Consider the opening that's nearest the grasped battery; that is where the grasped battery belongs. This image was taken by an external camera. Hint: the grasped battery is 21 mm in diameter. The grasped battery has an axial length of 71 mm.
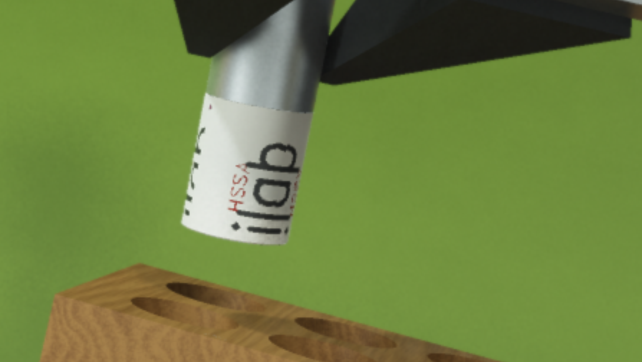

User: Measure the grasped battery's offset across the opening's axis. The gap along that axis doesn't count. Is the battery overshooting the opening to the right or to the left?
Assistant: right

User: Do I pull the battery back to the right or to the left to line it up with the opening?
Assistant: left

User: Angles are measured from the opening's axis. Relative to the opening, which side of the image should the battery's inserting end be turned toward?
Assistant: Left
